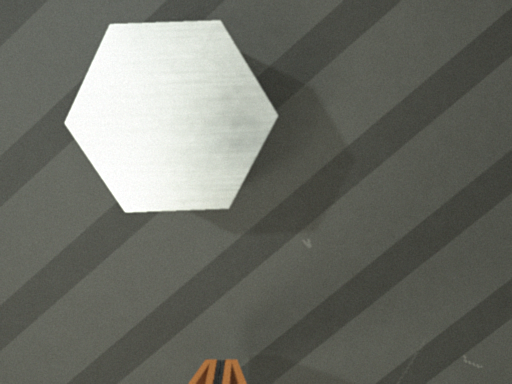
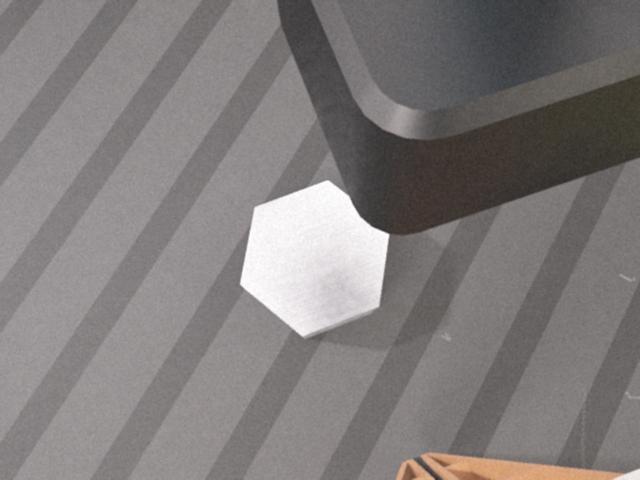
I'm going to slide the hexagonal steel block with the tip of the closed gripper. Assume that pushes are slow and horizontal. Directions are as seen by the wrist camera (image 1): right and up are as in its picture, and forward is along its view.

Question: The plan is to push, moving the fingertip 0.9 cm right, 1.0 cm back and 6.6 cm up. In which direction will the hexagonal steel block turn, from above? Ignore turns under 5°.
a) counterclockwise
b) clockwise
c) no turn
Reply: a

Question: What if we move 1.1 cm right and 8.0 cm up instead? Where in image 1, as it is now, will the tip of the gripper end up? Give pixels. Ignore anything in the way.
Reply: (257, 105)
